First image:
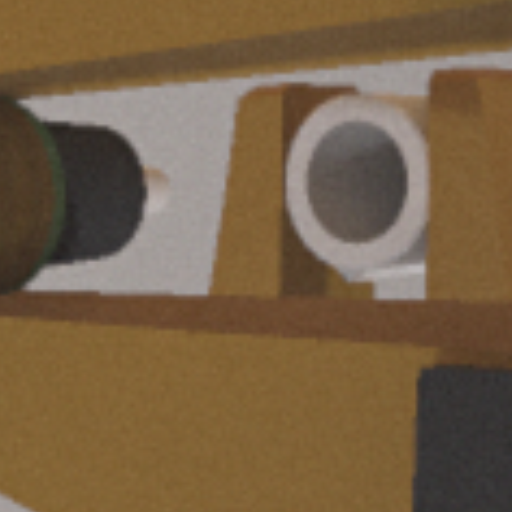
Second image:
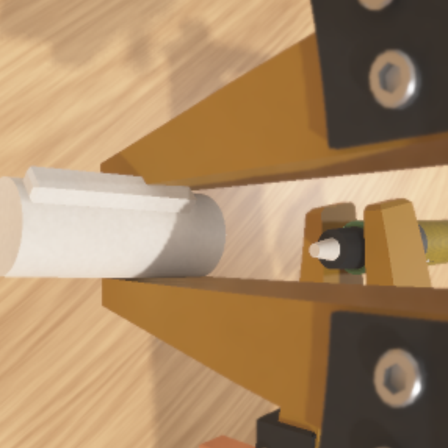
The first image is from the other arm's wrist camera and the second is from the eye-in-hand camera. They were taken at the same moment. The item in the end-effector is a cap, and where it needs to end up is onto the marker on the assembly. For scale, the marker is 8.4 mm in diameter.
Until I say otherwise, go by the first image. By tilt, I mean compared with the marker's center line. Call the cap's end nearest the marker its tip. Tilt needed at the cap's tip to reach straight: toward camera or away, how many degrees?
Away, 2.8°
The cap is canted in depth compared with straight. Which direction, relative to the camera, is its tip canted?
Toward the camera
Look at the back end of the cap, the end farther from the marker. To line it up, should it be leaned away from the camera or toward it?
Toward it
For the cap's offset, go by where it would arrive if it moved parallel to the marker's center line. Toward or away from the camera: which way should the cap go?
Toward the camera
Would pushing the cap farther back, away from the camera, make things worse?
Yes
